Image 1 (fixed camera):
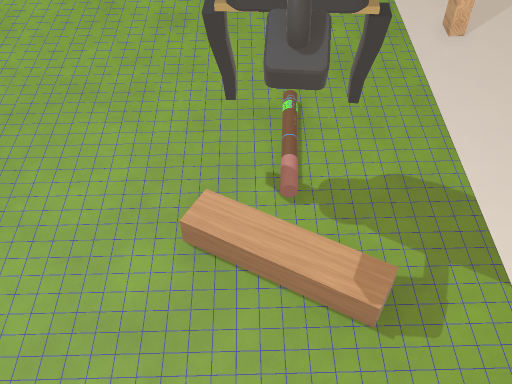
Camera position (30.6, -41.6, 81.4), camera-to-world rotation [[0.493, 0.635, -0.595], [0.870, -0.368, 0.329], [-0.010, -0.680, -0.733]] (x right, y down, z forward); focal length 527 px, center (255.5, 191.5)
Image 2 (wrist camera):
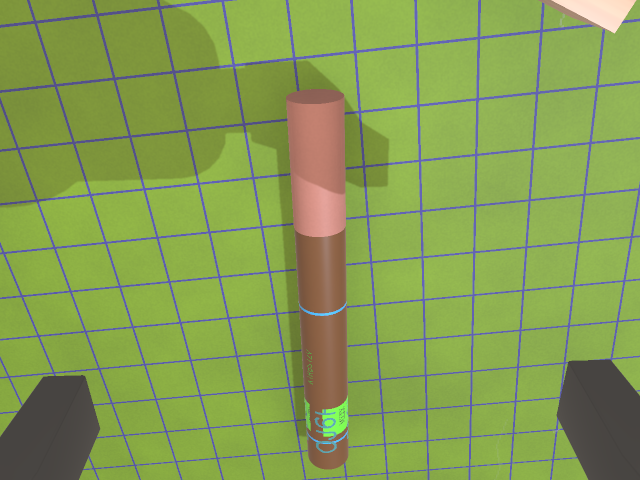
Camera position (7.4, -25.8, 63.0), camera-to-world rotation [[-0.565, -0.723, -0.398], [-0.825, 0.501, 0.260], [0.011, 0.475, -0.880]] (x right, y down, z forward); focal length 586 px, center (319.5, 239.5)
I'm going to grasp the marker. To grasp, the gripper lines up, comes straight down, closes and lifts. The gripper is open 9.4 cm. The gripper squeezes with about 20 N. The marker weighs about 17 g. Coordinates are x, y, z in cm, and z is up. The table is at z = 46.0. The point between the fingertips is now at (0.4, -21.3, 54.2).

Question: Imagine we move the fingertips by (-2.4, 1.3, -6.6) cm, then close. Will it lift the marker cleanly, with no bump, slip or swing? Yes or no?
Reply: No

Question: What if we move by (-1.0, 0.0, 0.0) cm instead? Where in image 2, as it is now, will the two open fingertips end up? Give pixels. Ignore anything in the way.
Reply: (127, 433) and (581, 419)
